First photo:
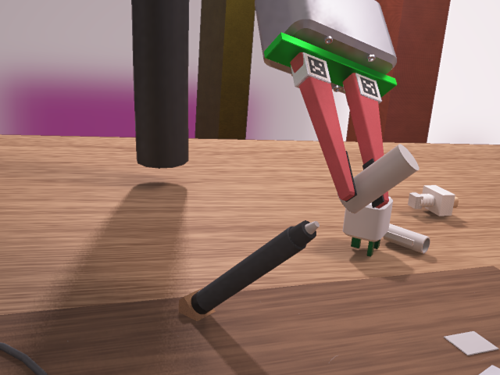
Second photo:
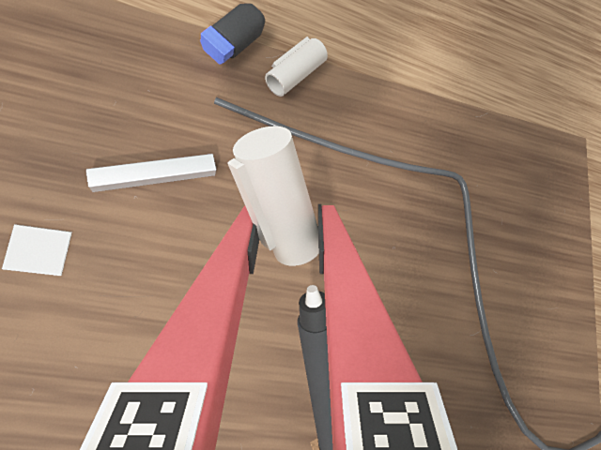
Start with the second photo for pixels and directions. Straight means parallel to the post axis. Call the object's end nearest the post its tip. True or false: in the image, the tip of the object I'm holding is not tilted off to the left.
True

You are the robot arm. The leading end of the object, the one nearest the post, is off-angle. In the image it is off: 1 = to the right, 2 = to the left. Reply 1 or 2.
1

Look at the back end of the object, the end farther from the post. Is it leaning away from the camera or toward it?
Toward it

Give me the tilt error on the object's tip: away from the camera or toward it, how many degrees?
Away from the camera, 5°

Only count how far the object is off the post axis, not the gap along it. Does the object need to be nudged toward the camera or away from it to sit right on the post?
Away from it

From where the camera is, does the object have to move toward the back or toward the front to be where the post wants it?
back

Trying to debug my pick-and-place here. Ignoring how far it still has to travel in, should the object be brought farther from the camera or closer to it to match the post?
Farther

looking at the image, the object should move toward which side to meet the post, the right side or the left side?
the right side

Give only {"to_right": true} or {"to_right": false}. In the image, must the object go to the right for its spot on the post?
{"to_right": true}

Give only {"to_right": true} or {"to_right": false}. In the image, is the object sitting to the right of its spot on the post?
{"to_right": false}
